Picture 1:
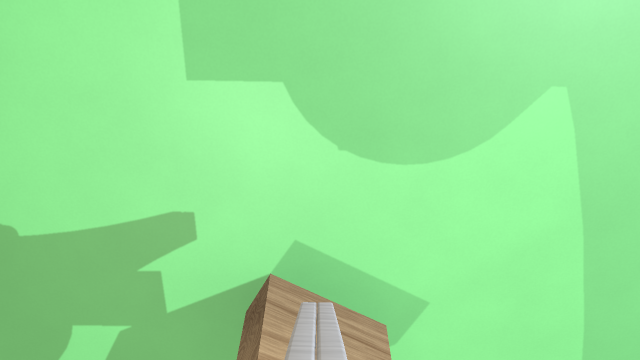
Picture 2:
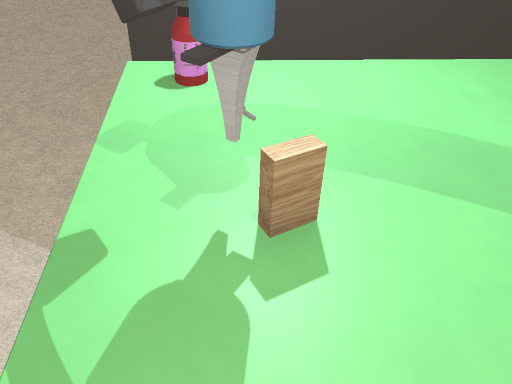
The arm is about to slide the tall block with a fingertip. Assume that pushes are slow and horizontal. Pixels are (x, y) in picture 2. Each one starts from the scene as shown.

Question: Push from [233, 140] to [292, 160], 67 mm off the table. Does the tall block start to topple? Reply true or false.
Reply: true

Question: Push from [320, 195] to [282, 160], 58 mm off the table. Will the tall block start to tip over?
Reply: Yes.
